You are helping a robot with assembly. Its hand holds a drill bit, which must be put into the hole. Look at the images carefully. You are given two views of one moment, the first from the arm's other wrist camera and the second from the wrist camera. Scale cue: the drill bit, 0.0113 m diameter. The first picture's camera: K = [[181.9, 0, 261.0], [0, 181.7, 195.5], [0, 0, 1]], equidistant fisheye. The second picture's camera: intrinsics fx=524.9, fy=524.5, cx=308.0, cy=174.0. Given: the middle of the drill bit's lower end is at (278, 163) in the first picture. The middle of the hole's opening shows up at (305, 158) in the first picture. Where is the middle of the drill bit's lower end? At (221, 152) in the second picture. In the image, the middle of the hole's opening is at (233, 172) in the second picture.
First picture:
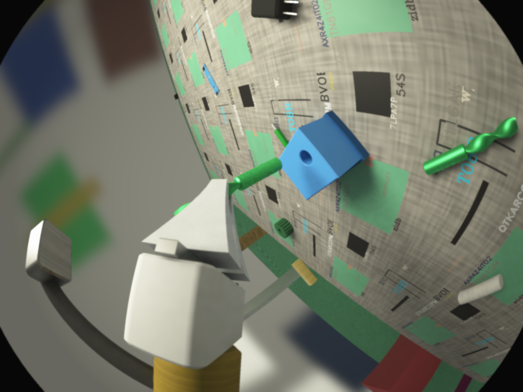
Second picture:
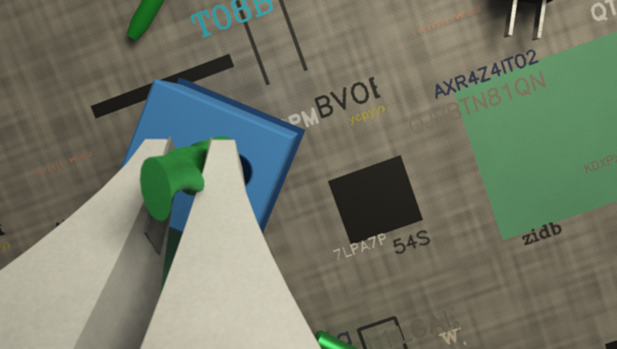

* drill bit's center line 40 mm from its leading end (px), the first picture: (237, 184)
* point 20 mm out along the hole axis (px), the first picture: (289, 168)
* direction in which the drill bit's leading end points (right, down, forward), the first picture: [0.78, -0.47, 0.41]
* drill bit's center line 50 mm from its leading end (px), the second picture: (196, 166)
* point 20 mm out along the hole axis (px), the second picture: (223, 179)
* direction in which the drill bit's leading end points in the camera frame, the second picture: [-0.04, -0.11, 0.99]
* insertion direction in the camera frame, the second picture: [0.02, -0.12, 0.99]
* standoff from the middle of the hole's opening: 23.0 mm
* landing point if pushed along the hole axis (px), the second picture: (232, 147)
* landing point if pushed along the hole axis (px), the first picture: (297, 152)

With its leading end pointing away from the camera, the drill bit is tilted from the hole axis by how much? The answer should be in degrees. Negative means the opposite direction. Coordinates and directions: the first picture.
3

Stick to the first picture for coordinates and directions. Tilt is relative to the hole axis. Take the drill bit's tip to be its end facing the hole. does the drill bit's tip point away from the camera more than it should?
yes

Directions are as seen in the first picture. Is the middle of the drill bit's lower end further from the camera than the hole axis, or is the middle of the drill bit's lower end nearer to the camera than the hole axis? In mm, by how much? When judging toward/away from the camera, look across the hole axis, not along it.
further, 5.7 mm

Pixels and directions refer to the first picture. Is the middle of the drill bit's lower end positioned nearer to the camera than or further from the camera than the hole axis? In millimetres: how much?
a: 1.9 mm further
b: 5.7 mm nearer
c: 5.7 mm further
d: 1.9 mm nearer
c

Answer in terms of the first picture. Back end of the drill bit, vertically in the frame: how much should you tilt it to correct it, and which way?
2°, down
